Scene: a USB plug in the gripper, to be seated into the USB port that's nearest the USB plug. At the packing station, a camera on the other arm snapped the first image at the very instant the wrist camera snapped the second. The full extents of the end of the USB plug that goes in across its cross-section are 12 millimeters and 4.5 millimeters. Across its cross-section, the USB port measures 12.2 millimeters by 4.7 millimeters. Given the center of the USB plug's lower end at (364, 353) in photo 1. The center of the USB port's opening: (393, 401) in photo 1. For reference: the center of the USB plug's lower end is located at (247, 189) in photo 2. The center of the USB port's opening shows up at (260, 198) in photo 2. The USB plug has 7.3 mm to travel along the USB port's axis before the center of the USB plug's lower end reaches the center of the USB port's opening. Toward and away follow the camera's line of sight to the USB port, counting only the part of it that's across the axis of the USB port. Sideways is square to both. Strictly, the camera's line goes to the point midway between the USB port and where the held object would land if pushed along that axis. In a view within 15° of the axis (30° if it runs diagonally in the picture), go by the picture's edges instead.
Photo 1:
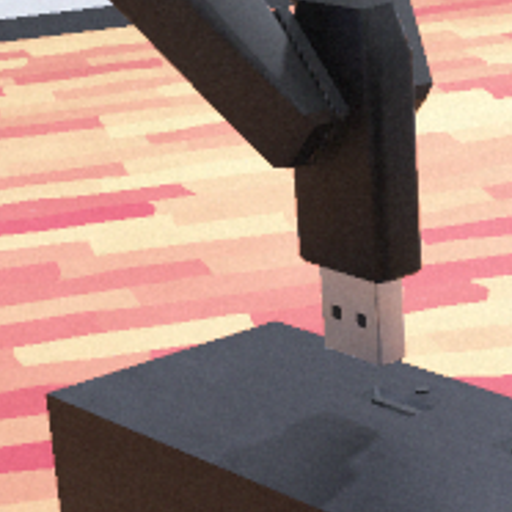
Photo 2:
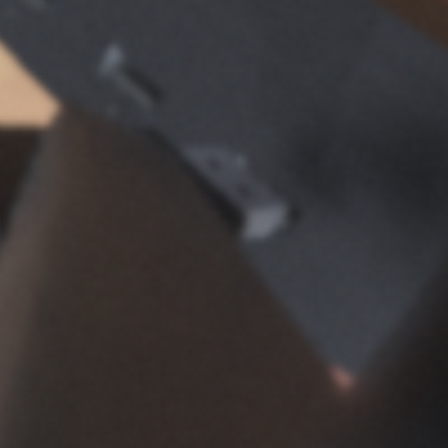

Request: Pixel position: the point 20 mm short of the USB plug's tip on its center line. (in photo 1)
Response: (356, 205)

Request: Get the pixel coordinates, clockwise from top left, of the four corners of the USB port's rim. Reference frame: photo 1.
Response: (350, 396), (377, 386), (437, 407), (409, 417)

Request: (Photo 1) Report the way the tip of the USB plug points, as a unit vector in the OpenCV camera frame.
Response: [0.09, 0.90, 0.43]

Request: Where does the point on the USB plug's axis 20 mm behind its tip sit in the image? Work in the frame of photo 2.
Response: (139, 198)

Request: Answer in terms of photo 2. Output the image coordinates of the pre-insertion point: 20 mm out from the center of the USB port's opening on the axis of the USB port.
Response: (160, 208)

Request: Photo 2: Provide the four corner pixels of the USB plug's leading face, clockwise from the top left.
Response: (224, 146), (290, 205), (271, 233), (206, 174)

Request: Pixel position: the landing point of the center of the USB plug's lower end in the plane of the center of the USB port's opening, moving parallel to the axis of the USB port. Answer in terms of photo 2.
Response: (280, 186)

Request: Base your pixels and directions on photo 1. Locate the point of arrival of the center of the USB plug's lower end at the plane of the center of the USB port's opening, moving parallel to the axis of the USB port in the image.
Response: (367, 405)

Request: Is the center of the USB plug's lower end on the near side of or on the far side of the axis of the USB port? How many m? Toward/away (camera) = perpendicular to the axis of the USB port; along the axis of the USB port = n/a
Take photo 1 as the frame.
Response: 0.0008 m to the near side

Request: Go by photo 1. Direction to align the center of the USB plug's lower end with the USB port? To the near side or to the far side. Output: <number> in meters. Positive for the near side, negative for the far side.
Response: -0.0008

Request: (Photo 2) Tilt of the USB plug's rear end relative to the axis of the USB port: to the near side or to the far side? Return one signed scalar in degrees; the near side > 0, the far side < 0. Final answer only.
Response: 0
